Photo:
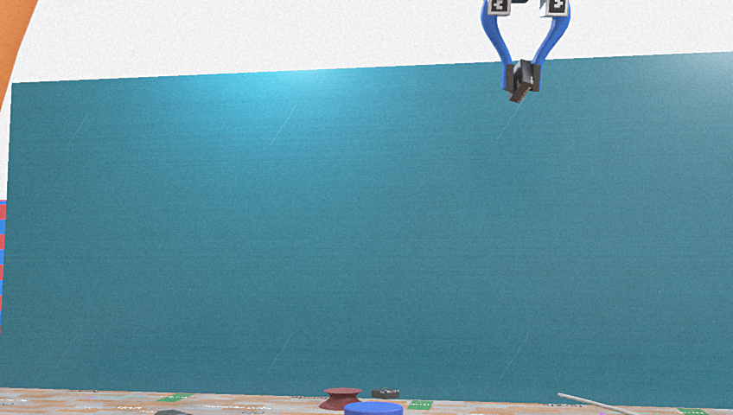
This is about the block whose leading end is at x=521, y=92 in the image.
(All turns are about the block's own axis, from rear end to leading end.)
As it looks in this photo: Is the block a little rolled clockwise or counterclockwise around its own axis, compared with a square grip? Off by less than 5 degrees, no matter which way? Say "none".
clockwise
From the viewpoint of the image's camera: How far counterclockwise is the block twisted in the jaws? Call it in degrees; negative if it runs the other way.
-20.0
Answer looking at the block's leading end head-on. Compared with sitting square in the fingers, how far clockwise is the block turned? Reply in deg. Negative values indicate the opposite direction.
+20.0
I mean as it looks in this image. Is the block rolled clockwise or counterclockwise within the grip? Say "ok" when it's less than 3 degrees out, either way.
clockwise
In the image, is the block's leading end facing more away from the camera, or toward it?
toward
